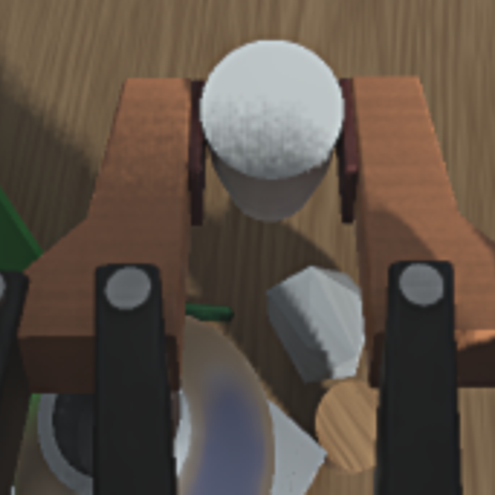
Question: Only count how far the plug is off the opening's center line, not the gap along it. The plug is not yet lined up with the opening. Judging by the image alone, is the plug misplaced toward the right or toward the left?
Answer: Toward the right

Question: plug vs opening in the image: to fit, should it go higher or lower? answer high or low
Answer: low
